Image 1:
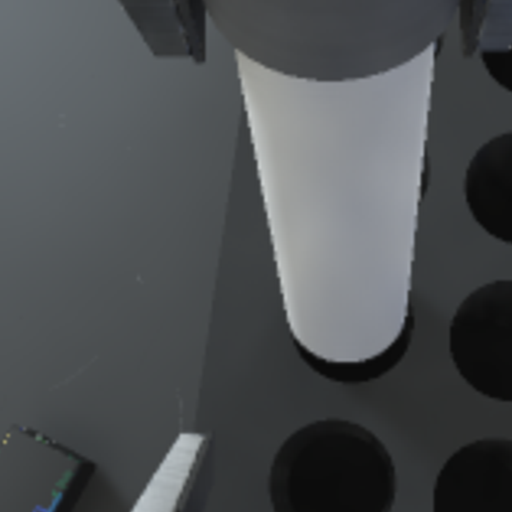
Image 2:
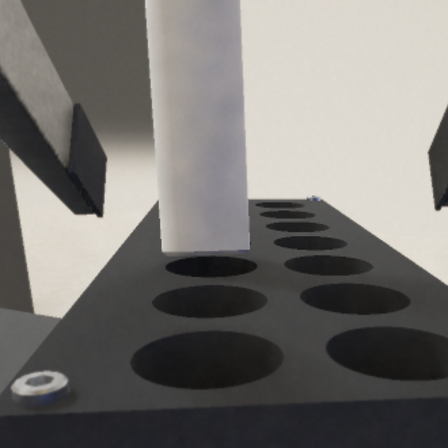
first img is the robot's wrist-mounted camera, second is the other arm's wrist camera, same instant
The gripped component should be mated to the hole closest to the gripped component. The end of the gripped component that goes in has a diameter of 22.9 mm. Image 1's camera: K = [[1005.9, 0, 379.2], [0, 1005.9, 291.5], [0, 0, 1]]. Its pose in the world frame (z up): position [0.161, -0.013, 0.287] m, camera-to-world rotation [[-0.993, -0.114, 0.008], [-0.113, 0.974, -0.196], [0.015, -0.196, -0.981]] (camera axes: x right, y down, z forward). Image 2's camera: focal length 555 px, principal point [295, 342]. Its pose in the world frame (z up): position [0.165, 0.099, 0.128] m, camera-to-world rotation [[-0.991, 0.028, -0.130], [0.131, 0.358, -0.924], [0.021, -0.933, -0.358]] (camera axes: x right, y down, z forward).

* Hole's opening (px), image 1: [352, 321]
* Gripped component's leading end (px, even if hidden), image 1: [346, 307]
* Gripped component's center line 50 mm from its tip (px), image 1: [341, 182]
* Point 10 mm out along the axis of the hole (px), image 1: [351, 312]
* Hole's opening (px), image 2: [211, 266]
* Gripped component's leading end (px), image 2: [206, 254]
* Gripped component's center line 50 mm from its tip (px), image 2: [195, 49]
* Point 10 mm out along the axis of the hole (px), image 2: [210, 227]
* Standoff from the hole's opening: 2.6 mm
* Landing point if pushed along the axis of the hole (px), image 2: [207, 264]
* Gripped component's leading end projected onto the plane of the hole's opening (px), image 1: [346, 309]
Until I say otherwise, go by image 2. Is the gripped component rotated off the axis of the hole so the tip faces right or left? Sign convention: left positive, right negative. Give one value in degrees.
-1
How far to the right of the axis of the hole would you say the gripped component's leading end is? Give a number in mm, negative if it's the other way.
-1.2
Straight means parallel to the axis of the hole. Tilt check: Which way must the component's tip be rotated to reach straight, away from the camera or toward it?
The tip must be rotated 11° away from the camera.
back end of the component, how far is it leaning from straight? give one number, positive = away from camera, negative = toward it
+11°
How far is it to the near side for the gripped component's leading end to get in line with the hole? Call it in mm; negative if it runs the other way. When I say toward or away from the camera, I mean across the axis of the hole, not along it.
2.2
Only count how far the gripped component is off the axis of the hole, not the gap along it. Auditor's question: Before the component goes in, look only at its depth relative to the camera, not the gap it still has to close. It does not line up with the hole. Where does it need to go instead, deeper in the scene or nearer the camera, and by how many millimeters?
Nearer the camera, 2.2 mm
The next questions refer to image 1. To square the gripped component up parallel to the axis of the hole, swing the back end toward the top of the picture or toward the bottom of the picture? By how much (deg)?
Down, 11 deg
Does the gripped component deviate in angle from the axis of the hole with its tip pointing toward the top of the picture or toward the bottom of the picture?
Down
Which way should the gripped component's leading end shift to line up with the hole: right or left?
Right
